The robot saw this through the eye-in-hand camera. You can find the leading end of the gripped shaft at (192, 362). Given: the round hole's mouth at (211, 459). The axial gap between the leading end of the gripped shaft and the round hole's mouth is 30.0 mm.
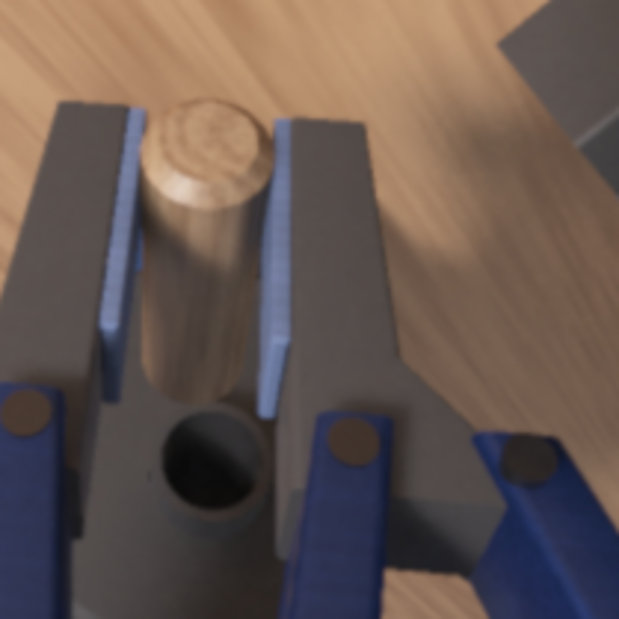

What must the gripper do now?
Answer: Move the gripped shaft 4.4 mm right and 2.8 mm closer to the camera. Then slide it straight in.
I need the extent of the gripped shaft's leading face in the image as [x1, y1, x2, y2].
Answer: [155, 329, 228, 397]
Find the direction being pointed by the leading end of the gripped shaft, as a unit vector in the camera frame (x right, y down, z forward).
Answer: [0.00, 0.63, 0.78]
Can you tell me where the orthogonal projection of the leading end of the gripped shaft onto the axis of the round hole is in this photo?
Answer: (220, 383)
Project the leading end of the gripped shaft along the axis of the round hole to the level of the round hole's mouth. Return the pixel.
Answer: (186, 440)
